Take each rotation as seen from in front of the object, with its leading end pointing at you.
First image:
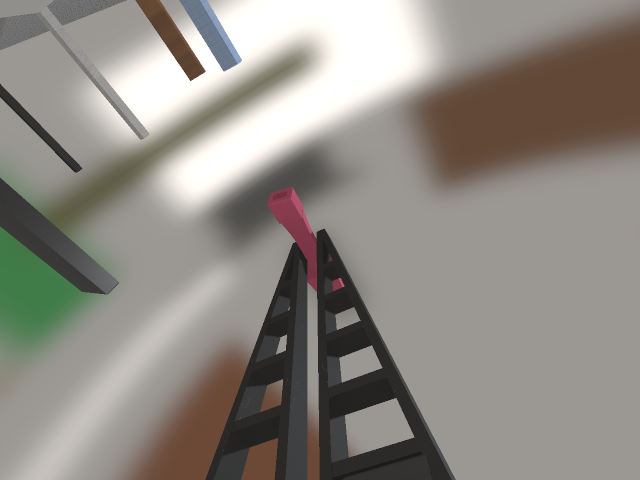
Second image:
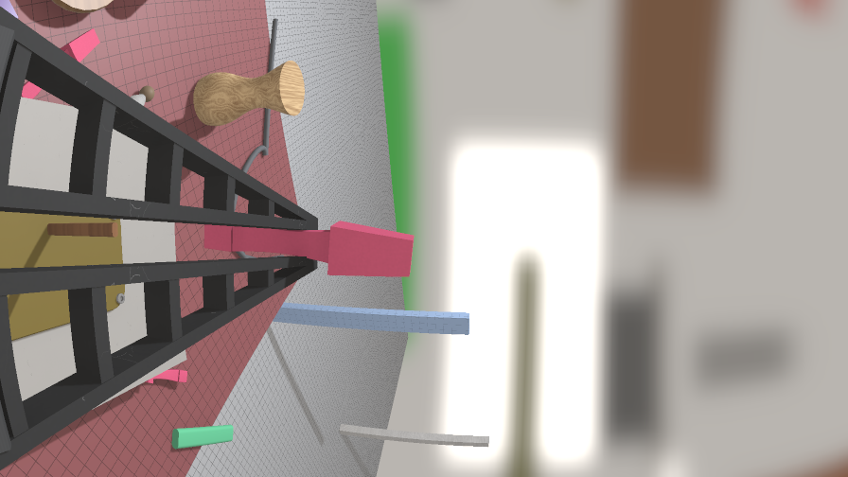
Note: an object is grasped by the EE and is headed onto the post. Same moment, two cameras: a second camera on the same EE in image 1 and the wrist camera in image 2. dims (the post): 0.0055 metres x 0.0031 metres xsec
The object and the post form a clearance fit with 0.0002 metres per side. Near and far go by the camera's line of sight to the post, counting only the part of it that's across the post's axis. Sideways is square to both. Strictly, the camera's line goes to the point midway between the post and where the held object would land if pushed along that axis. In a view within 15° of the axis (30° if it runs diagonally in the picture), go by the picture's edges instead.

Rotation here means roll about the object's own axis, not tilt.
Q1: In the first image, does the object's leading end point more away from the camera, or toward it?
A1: toward
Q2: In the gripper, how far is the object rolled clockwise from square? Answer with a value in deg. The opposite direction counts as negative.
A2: 10
